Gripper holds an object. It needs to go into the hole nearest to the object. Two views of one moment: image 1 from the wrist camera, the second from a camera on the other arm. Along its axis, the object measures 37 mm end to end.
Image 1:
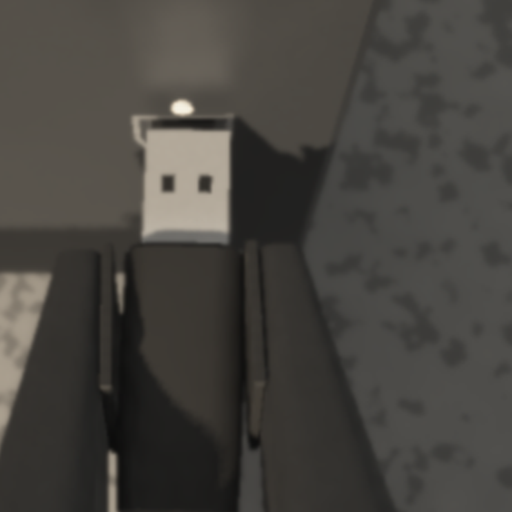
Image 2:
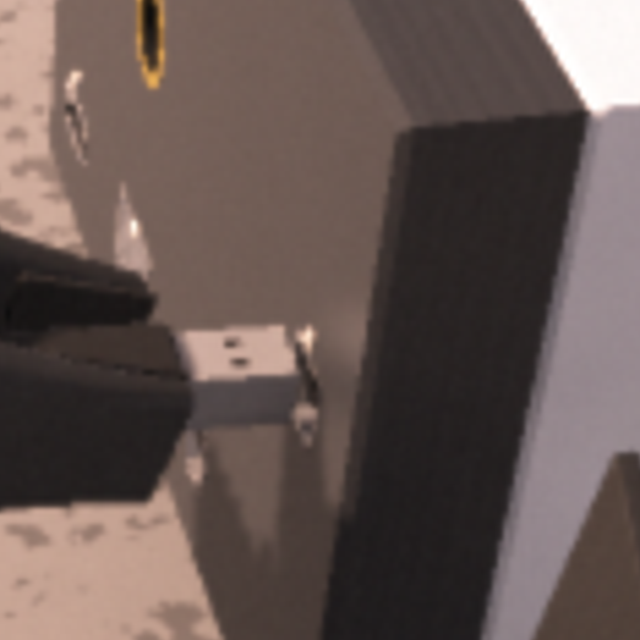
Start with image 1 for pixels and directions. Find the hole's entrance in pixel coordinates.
x=182, y=134

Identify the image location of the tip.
x=188, y=143

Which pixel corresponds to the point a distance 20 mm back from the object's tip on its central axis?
x=182, y=338

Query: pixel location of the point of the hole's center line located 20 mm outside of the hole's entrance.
x=182, y=324

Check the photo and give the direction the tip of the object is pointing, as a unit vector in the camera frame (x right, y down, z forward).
[0.03, -0.97, 0.23]

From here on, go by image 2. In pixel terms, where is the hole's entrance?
x=303, y=393

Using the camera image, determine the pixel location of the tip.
x=287, y=378

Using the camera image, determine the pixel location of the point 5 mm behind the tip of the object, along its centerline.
x=239, y=381

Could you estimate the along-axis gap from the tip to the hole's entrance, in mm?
2.1

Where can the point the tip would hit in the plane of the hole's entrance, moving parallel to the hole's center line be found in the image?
x=308, y=376

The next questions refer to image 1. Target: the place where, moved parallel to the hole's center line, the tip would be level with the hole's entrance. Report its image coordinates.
x=188, y=123

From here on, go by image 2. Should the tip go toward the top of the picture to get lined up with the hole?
no

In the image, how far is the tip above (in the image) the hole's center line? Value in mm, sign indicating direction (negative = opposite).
1.7

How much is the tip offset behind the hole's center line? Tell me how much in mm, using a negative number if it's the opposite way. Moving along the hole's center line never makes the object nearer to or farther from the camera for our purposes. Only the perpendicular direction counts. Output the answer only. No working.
-2.1

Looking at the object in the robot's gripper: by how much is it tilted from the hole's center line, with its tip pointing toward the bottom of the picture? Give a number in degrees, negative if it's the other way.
1.8
